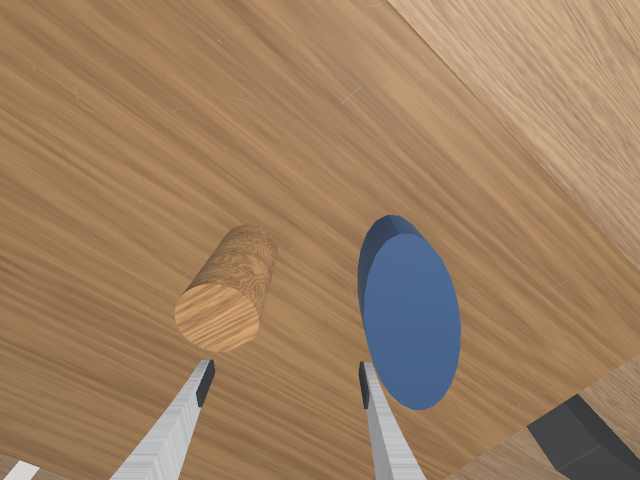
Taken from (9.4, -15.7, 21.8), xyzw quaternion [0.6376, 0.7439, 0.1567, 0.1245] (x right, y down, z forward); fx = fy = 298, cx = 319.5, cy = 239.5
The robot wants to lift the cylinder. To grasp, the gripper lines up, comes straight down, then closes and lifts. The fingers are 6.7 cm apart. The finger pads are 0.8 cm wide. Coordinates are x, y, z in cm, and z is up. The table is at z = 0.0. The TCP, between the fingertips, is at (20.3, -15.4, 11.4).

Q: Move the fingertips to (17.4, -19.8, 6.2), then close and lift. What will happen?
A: It slips out as the fingers close.

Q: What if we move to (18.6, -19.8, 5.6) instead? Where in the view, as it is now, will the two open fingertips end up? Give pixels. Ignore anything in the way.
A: (171, 263) and (281, 265)
